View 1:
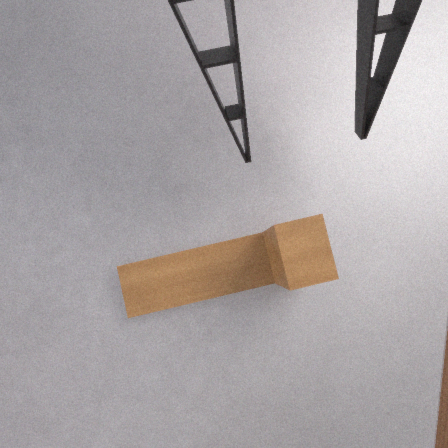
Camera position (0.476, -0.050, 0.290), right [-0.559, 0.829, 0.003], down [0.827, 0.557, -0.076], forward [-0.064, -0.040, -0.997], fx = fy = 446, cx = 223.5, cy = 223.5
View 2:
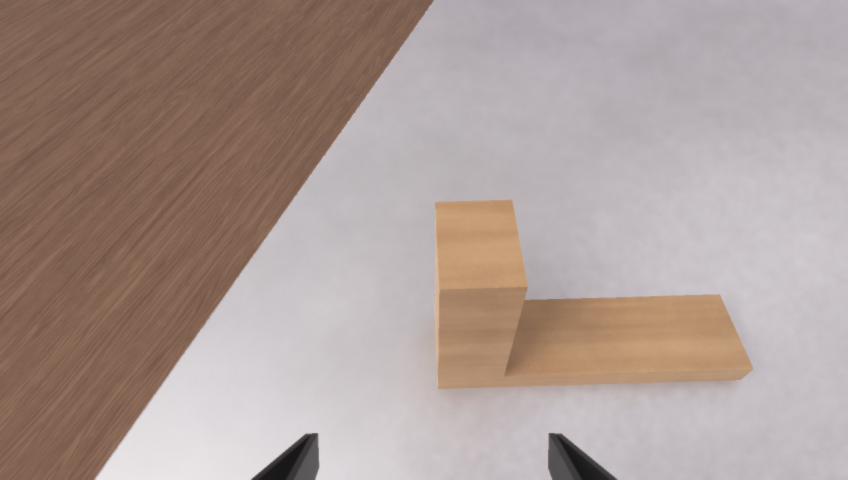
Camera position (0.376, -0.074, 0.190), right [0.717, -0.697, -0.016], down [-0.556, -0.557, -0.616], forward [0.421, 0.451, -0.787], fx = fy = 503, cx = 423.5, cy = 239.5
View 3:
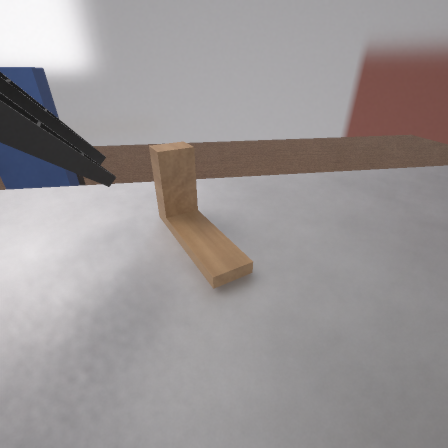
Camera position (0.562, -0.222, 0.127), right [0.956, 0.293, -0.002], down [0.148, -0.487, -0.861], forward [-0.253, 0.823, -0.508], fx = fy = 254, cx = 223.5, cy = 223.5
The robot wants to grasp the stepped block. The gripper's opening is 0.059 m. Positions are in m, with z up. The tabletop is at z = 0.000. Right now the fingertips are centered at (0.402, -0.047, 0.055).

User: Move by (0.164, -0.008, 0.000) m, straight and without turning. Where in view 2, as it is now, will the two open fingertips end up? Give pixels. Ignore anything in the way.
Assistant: (670, 155) and (824, 154)

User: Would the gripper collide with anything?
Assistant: Yes.
